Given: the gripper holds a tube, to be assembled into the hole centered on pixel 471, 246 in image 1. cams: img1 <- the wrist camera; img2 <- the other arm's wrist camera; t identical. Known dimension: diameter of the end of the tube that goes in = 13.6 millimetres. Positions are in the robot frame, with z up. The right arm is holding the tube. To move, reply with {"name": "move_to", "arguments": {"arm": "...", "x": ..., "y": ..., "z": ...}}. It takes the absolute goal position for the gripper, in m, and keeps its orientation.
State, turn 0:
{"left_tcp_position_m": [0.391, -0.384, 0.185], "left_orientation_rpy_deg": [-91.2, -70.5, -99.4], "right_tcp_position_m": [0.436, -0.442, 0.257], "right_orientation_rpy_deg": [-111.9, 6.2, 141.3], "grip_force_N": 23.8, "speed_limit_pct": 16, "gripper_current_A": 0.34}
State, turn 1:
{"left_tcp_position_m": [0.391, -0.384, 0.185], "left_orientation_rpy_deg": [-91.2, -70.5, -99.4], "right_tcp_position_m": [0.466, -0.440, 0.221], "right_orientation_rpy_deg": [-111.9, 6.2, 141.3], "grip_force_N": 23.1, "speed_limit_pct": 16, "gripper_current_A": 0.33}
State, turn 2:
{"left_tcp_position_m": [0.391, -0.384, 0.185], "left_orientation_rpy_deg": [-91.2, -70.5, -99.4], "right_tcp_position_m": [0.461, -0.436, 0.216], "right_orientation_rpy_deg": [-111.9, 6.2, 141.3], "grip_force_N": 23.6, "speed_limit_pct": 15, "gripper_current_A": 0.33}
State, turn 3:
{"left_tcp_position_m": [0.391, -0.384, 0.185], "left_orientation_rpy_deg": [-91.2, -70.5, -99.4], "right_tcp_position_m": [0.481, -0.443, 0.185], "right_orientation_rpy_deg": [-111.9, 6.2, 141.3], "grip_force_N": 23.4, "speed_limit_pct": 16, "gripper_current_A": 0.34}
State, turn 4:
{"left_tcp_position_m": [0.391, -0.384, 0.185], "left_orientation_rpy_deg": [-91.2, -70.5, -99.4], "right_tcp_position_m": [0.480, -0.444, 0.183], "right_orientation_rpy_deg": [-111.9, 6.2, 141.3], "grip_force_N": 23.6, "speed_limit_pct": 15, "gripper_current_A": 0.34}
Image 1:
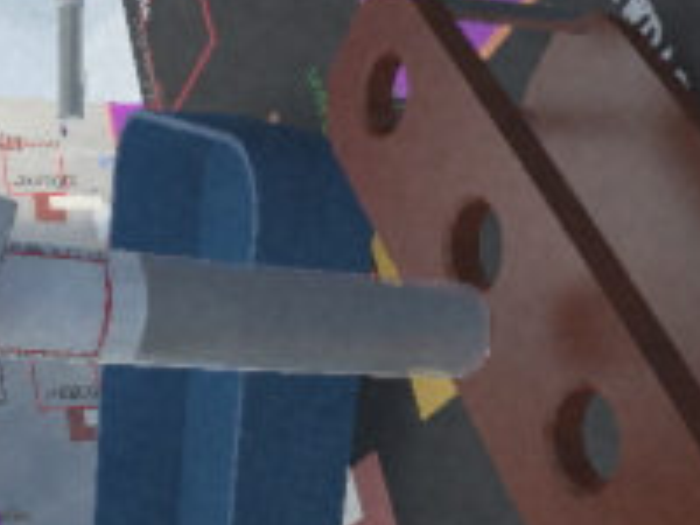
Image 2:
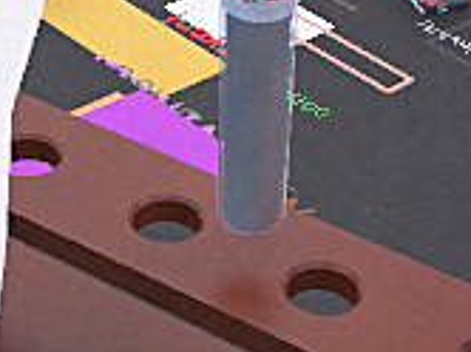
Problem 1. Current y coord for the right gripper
-0.444 m
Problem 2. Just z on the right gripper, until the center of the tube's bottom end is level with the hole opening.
{"name": "move_to", "arguments": {"arm": "right", "x": 0.480, "y": -0.444, "z": 0.173}}
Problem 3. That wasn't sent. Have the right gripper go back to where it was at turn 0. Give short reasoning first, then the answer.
Now at [0.480, -0.444, 0.183]
Move by [-0.044, 0.002, 0.074]
x: 0.480 - 0.044 = 0.436
y: -0.444 + 0.002 = -0.442
z: 0.183 + 0.074 = 0.257
So: {"name": "move_to", "arguments": {"arm": "right", "x": 0.436, "y": -0.442, "z": 0.257}}
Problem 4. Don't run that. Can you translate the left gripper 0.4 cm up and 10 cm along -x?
{"name": "move_to", "arguments": {"arm": "left", "x": 0.291, "y": -0.384, "z": 0.189}}
